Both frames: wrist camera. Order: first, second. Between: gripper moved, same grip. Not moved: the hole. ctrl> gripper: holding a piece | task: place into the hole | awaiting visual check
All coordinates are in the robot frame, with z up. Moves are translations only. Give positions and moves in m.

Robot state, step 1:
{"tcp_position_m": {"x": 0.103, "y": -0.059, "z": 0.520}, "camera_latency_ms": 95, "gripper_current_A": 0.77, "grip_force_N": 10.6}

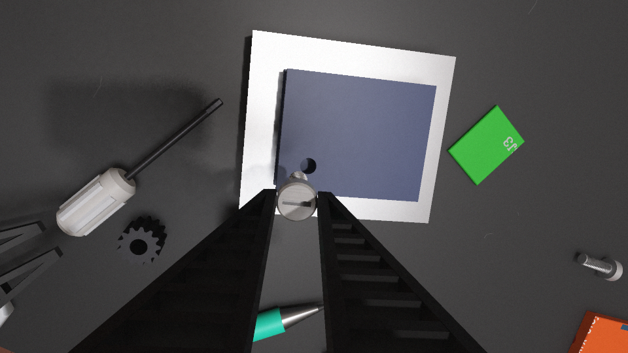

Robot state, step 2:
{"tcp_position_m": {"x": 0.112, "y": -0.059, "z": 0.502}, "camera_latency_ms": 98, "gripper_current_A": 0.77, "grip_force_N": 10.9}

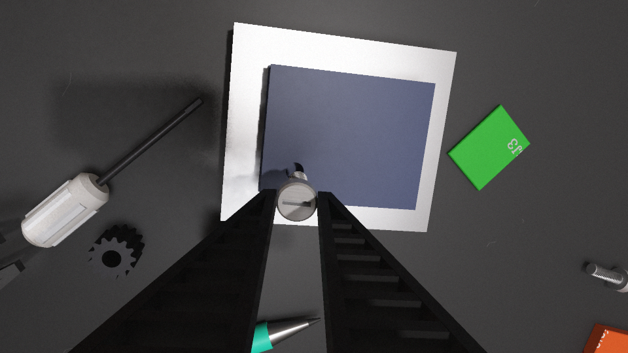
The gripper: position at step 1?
{"x": 0.103, "y": -0.059, "z": 0.520}

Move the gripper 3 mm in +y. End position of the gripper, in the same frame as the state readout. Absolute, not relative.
{"x": 0.112, "y": -0.056, "z": 0.502}
